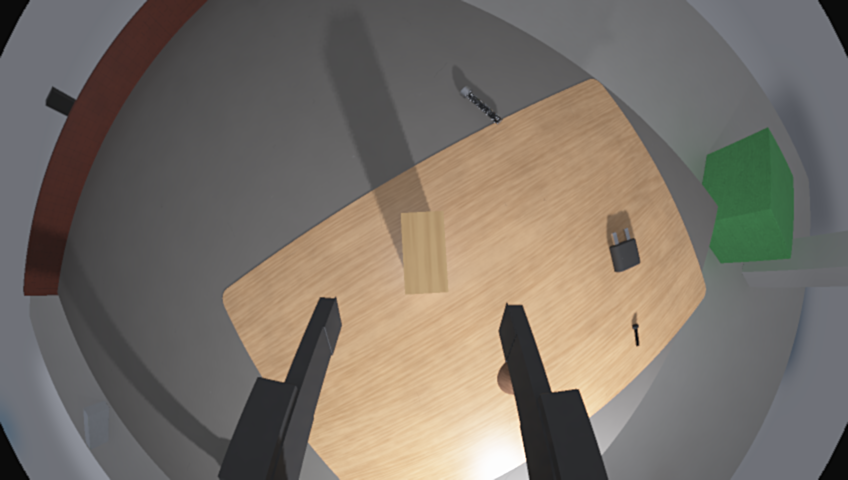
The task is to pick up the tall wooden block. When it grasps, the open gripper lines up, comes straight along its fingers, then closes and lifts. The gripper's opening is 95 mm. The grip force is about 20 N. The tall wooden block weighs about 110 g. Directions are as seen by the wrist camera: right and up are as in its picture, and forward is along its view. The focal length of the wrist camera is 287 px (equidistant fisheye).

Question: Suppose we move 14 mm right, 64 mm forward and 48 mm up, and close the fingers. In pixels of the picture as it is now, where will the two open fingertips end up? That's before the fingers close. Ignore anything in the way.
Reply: (378, 232) and (498, 236)

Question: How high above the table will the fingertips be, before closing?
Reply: 85 mm

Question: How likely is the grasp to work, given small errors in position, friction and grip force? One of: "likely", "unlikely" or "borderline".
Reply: likely

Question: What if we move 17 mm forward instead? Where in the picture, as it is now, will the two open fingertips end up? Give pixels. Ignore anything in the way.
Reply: (346, 305) and (494, 310)

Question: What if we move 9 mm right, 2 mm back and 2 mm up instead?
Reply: (352, 309) and (516, 313)

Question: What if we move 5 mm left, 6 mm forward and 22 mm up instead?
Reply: (332, 272) and (492, 278)

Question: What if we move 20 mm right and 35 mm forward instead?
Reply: (381, 300) and (515, 303)

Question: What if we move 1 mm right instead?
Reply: (341, 311) and (504, 317)

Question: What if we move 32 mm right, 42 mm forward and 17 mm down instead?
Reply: (399, 321) and (526, 322)

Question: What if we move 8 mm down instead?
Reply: (340, 324) and (501, 330)

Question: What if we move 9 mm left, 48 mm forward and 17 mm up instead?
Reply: (345, 272) and (473, 277)
